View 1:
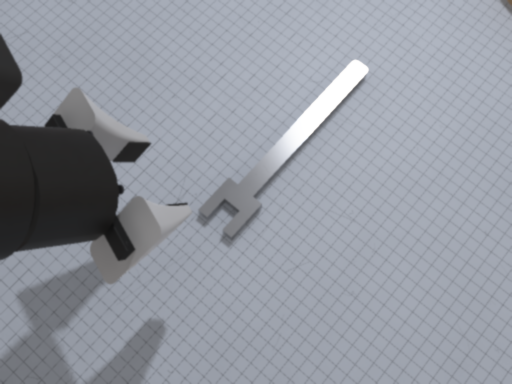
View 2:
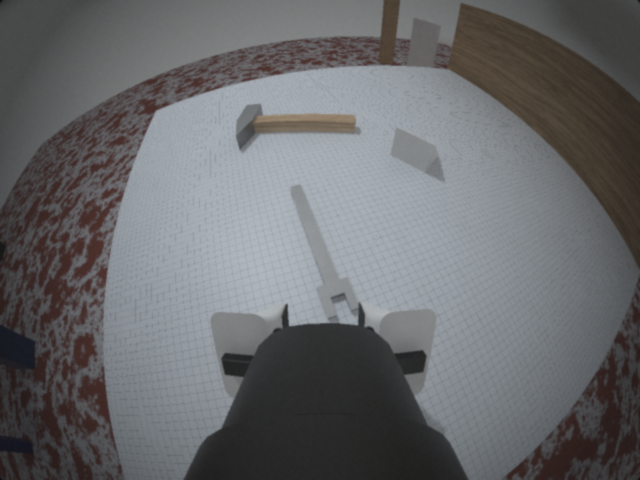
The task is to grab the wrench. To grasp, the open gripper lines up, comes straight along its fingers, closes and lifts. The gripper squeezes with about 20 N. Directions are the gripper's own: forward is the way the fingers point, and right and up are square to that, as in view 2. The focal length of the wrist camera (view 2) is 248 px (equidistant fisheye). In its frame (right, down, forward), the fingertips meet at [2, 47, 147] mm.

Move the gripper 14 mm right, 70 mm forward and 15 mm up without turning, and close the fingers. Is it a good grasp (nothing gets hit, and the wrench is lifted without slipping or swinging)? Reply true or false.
false

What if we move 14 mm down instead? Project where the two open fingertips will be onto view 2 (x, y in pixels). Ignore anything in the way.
[289, 335] and [357, 334]

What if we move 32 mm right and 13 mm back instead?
[342, 325] and [414, 320]

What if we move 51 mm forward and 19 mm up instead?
[295, 267] and [349, 266]

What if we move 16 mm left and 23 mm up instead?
[260, 281] and [332, 281]

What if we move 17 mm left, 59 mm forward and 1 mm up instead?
[277, 286] and [328, 286]

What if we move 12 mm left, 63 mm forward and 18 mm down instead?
[284, 305] and [333, 305]

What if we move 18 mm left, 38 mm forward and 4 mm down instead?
[272, 300] and [327, 300]

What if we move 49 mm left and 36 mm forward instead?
[233, 295] and [287, 296]
